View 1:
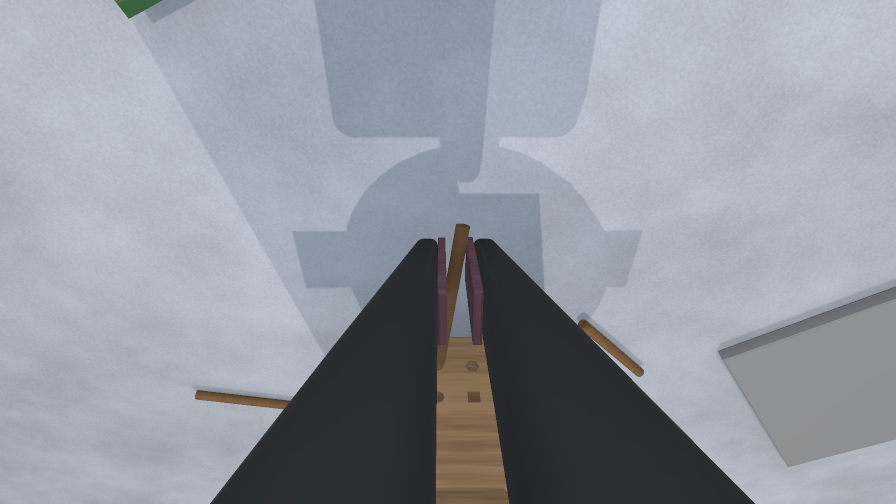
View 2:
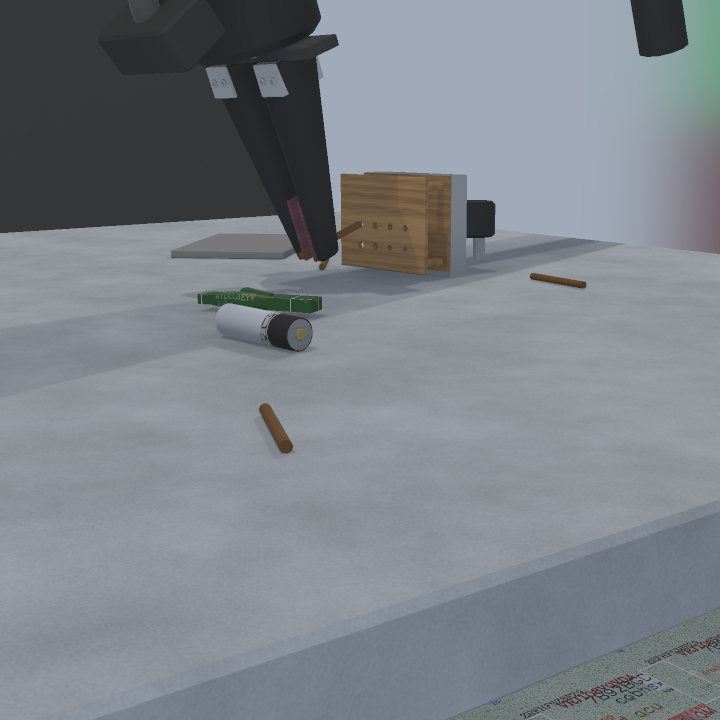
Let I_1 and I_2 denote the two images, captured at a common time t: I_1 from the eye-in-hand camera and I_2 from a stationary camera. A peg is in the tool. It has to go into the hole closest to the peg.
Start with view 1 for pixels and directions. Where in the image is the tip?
(438, 361)
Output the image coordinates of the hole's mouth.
(438, 396)
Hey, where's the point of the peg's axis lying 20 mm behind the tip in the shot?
(449, 302)
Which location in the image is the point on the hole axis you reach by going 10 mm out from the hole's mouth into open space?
(437, 380)
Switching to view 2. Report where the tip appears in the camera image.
(359, 224)
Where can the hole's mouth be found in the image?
(389, 227)
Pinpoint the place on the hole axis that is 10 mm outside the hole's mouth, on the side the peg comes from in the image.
(377, 228)
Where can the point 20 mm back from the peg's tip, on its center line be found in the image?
(332, 238)
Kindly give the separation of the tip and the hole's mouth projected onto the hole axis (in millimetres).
25 mm
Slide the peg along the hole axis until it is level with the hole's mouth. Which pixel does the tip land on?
(389, 221)
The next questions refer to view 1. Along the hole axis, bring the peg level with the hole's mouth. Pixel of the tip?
(438, 405)
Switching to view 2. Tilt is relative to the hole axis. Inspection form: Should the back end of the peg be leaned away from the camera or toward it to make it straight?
The back end should be leaned 12° toward the camera.
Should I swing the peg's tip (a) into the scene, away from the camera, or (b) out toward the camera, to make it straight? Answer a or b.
a
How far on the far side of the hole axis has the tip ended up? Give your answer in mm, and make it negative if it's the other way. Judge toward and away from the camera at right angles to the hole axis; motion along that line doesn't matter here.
0
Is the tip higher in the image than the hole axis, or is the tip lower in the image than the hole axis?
Higher
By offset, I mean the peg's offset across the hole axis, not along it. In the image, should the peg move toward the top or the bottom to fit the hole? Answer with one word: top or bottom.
bottom
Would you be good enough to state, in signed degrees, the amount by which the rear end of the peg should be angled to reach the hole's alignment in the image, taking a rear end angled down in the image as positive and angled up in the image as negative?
-20°
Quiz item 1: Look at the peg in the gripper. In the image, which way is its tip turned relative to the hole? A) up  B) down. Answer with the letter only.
A
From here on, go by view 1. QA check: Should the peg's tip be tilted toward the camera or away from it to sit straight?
The tip should be tilted 21° away from the camera.
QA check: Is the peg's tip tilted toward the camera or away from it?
The tip is tilted 21° toward the camera.
